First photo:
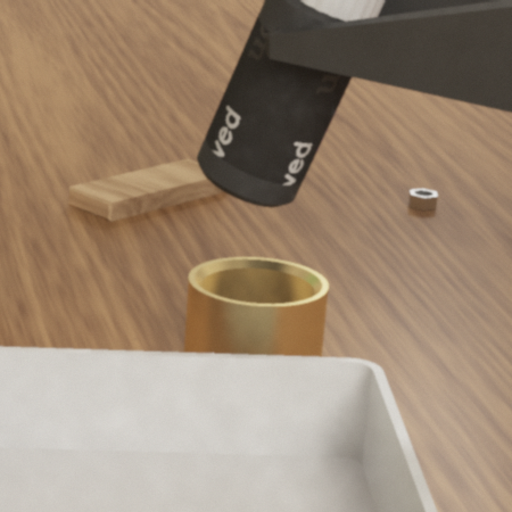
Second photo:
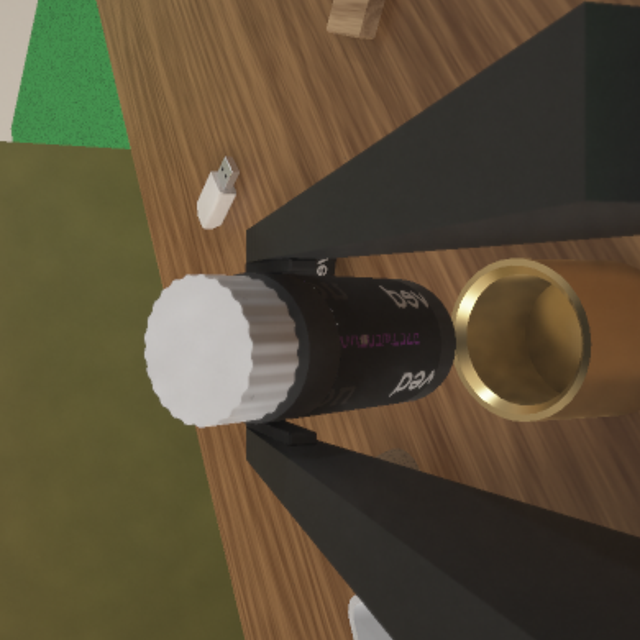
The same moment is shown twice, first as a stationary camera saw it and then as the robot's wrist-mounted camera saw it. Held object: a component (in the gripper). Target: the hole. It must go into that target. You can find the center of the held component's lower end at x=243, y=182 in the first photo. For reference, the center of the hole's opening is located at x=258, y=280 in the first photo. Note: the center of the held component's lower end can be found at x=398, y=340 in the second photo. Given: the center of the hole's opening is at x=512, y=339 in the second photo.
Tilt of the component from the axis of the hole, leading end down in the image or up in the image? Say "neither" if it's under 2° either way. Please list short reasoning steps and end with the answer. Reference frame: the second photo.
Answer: Leading end at x=398, y=340
50 mm back along its center line: x=258, y=347
If it were straight, that would be at x=206, y=344
The difference has a component of 3.8 px down in the image
At about 4.85 px/mm, that's 3.8 / 4.85 = 0.8 mm
Its tail end leans asin(0.8 / 50) = 1° that way, so its leading end points up in the image
=> neither

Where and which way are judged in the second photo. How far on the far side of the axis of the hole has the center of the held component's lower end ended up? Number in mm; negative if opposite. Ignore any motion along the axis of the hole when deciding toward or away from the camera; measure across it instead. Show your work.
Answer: The second photo: leading end at x=398, y=340, hole at x=512, y=339
The first photo: leading end at x=243, y=182, hole at x=258, y=280
Let g be the gap along the axis, d the offset away from the second photo's camera, and s the offset downward in the second photo
s ≈ -0.4 mm
In the second photo it looks 23.2 mm out along the axis: 0.68 g + 0.74 d = 23.2
In the first photo it looks -6.2 mm across the axis (right is positive): -0.98 d - 0.19 s = -6.2
Solving: g = 27.1 mm, d = 6.4 mm
=> 6.4

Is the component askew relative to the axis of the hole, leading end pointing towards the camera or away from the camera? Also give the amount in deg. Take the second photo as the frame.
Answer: away, 20°
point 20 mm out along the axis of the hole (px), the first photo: x=263, y=212
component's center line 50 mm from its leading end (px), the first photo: x=318, y=17
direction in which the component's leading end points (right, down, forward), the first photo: [-0.37, 0.80, 0.48]
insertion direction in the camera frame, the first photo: [-0.05, 0.91, 0.42]
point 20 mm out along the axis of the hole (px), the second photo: x=444, y=341
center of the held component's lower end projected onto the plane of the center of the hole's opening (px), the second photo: x=490, y=338
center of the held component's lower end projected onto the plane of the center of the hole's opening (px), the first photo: x=236, y=277

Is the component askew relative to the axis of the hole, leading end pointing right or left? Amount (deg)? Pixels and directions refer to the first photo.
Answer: left, 19°

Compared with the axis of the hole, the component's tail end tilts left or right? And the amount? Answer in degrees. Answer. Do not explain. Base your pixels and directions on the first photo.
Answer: right, 19°

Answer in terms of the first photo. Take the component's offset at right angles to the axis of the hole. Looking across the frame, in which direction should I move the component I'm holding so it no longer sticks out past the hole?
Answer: To the right.

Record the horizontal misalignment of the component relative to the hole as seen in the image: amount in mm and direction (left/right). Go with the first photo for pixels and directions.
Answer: 6.2 mm left
